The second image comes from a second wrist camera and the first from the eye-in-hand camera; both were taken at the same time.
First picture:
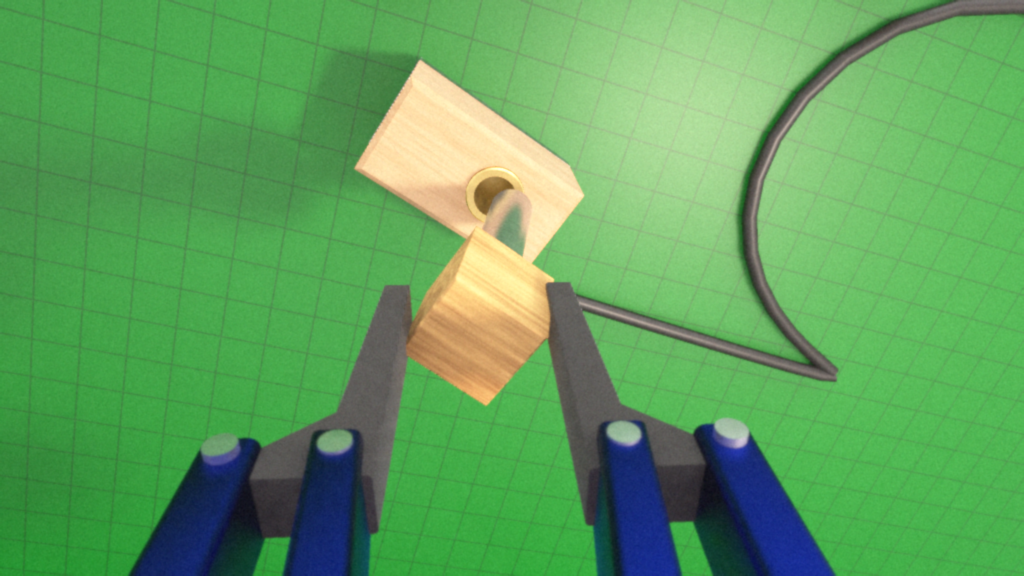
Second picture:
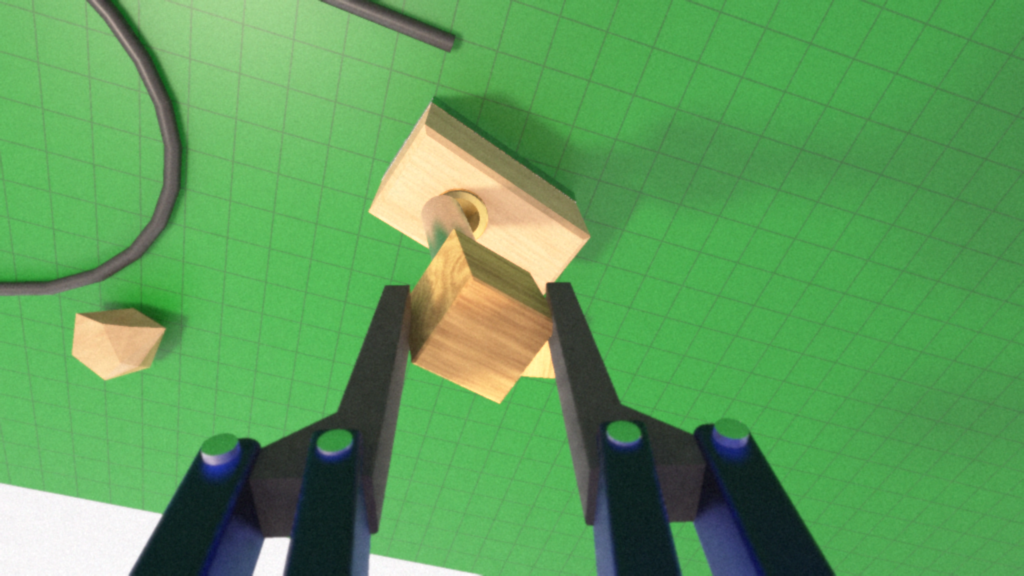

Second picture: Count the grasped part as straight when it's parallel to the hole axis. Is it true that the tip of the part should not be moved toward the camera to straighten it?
No
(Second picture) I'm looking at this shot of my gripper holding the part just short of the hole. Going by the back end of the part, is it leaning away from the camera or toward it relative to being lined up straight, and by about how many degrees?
Toward the camera, 2°
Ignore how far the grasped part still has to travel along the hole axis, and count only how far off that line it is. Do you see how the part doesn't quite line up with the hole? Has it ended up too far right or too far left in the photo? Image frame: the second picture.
It's ended up too far left.
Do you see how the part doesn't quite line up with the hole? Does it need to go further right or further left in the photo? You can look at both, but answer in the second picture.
It needs to go further right.
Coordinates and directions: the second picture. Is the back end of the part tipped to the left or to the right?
right
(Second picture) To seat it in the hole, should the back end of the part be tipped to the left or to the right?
left
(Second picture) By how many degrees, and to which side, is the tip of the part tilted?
9° to the left
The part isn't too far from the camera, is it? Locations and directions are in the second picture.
No, it isn't.
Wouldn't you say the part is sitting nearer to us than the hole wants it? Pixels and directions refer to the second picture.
Yes
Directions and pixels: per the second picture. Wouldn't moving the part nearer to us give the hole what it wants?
No
